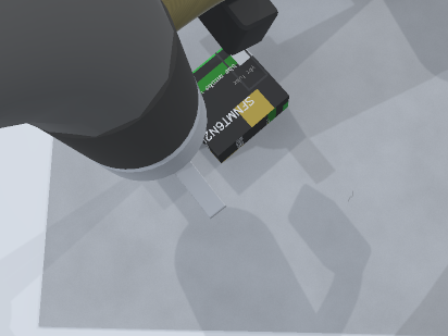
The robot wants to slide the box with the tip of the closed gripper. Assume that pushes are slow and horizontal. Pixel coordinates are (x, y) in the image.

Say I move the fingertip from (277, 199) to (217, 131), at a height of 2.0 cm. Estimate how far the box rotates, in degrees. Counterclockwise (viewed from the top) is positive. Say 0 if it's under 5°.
-16
